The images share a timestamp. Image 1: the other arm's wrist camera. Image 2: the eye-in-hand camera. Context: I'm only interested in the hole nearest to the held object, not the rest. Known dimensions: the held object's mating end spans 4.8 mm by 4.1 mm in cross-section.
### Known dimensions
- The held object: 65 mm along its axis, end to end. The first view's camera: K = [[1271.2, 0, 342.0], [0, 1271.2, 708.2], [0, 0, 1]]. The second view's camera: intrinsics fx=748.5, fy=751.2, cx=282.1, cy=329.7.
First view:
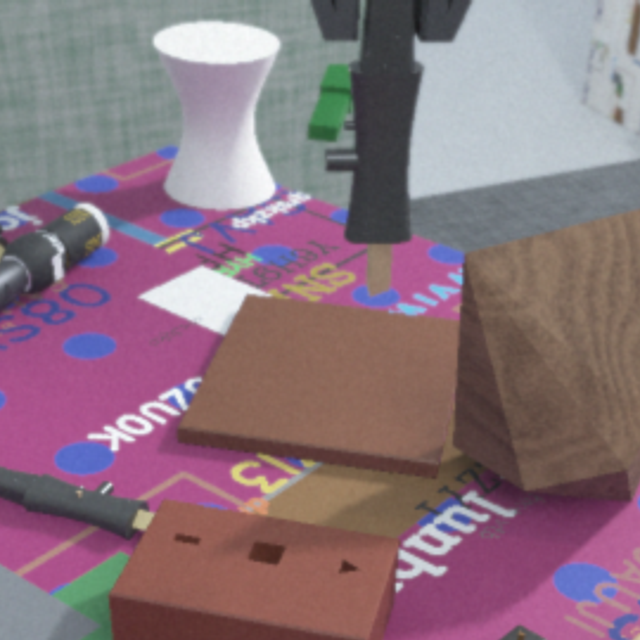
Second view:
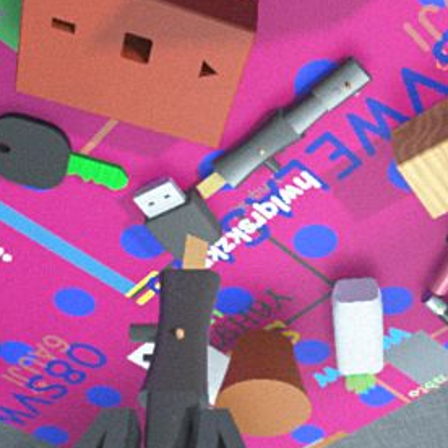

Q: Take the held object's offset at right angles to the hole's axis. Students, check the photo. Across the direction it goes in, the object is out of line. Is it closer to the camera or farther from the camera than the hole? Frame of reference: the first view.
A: Closer
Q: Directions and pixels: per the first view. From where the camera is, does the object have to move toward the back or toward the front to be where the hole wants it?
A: back
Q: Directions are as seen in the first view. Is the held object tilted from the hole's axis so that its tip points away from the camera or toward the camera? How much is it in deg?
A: Away, 2 degrees
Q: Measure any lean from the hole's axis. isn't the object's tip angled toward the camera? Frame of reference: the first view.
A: no
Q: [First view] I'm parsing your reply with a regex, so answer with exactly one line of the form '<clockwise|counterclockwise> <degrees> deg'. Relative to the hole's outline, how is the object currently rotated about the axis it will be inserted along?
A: counterclockwise 19 deg
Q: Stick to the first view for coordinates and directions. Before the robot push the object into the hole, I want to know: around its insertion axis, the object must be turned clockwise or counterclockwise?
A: Clockwise
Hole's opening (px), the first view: (347, 567)
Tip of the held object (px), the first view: (375, 291)
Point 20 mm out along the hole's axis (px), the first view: (352, 490)
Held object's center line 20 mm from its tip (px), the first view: (380, 182)
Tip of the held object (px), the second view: (195, 242)
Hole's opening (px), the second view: (206, 70)
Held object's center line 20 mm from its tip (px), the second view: (185, 317)
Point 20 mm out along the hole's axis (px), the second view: (201, 114)
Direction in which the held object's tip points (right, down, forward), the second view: [0.02, -0.77, 0.64]
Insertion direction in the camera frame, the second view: [0.00, -0.75, 0.66]
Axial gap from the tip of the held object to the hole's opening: 0.0642 m
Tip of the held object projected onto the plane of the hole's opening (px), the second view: (213, 75)
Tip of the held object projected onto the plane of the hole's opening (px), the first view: (356, 570)
